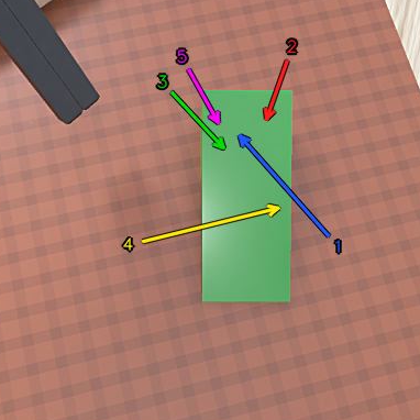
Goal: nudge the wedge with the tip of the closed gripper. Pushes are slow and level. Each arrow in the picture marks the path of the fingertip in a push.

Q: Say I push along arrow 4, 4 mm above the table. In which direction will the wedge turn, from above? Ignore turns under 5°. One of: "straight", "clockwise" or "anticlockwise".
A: anticlockwise
